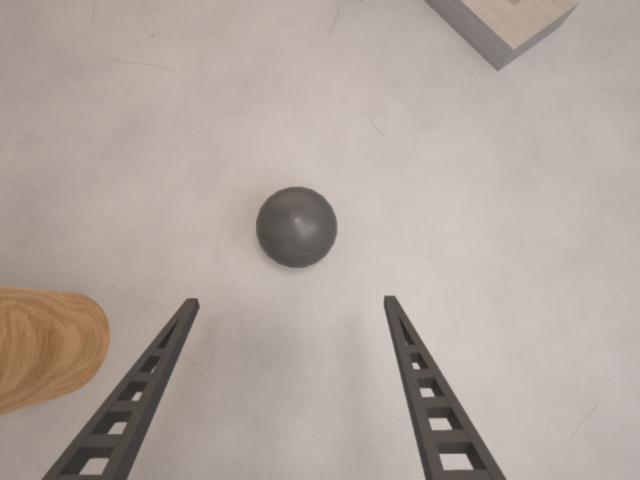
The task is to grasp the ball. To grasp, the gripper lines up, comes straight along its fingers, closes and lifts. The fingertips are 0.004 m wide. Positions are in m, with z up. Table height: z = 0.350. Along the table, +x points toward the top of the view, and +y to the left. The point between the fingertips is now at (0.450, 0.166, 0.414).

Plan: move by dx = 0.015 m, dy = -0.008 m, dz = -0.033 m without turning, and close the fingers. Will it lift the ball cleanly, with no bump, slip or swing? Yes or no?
No

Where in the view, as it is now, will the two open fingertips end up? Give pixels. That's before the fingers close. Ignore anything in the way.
(245, 270) and (385, 269)

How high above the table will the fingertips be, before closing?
0.031 m

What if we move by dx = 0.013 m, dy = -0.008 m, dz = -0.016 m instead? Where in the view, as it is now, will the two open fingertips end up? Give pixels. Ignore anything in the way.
(235, 272) and (394, 270)

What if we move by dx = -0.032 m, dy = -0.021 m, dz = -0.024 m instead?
(269, 388) and (430, 386)
